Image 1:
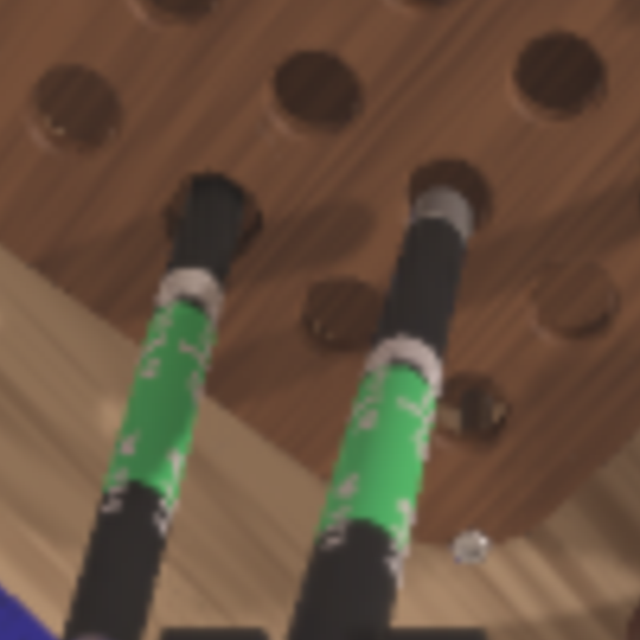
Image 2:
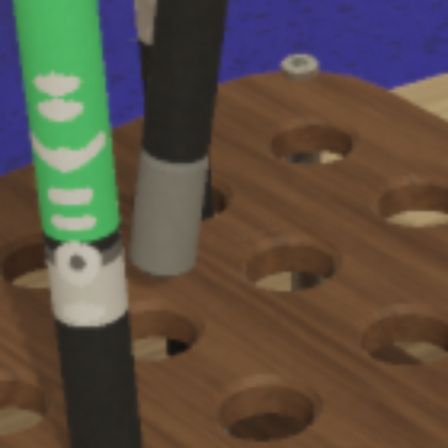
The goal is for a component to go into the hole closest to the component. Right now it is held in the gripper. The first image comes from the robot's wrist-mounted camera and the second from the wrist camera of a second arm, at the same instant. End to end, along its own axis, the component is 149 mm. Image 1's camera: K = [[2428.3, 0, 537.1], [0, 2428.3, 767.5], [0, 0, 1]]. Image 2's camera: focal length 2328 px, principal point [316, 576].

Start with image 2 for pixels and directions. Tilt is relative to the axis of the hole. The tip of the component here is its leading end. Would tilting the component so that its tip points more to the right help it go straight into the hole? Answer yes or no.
yes

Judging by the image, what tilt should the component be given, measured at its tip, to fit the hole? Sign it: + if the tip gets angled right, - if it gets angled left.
10°

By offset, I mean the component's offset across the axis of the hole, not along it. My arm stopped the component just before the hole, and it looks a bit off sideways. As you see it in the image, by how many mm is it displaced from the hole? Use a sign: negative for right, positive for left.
-2.0 mm
